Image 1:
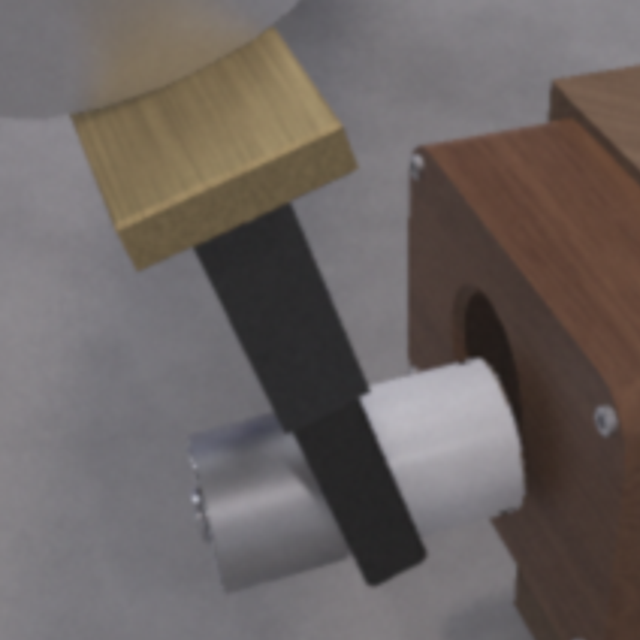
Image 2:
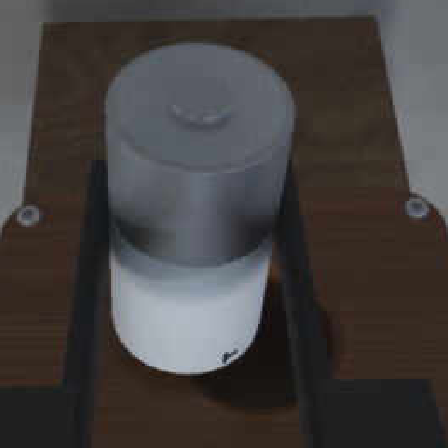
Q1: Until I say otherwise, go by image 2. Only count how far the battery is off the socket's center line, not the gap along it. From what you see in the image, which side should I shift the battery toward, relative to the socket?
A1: The right
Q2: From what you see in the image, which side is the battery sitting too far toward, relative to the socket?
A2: The left
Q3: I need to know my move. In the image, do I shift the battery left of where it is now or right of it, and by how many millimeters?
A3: Right of it, 12.8 mm
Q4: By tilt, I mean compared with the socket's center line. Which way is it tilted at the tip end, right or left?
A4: left
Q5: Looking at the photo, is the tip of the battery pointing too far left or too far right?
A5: It's pointing too far left.
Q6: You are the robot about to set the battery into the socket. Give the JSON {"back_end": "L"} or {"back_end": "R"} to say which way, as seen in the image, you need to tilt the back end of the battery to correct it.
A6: {"back_end": "L"}
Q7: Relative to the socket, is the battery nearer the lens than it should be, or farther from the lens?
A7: Farther
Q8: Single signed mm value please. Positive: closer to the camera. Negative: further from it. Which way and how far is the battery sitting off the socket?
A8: -2.5
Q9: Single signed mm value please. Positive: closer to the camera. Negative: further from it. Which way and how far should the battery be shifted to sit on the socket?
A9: 2.5
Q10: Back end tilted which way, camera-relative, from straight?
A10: Away from the camera.
